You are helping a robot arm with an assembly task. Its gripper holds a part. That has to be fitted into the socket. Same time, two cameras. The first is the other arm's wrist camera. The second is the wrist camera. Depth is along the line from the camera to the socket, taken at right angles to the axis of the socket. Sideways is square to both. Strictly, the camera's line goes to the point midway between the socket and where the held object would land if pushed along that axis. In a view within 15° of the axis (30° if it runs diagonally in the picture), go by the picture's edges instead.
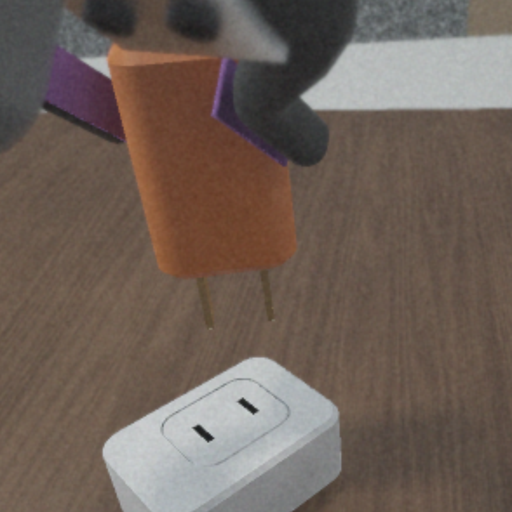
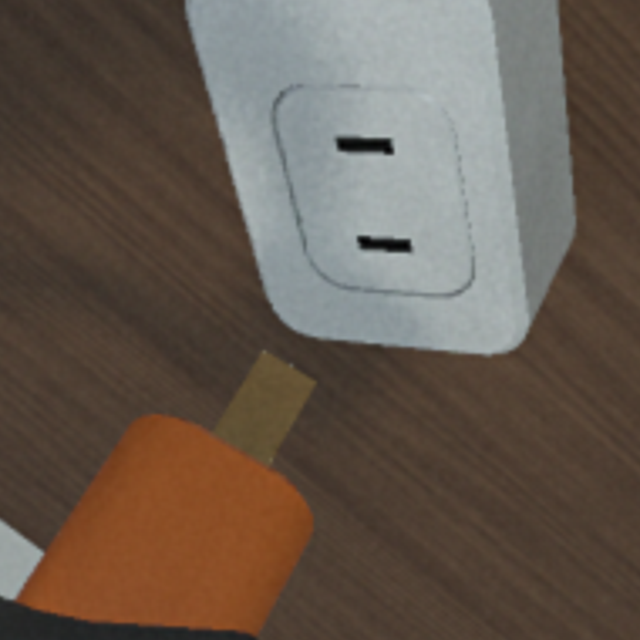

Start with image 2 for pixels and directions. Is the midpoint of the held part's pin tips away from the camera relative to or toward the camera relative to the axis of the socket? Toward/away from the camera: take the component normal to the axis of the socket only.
Away
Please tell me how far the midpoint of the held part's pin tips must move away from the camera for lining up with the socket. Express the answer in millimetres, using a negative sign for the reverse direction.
-6.9
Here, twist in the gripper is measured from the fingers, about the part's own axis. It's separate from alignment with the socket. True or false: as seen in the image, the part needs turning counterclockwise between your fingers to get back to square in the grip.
False
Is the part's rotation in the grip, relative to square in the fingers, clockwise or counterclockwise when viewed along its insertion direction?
Counterclockwise
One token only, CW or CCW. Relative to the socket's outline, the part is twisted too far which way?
CW
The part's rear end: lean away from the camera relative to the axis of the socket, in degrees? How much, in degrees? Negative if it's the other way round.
-1
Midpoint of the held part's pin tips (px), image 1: (240, 317)
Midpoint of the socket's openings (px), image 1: (226, 419)
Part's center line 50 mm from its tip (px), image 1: (198, 81)
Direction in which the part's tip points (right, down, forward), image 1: [0.05, 0.80, 0.59]
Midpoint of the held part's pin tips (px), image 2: (270, 404)
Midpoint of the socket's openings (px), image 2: (374, 196)
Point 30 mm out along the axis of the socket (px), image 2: (266, 375)
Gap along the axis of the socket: 27.2 mm
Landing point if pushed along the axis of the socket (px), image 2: (364, 245)
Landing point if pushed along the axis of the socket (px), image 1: (255, 410)
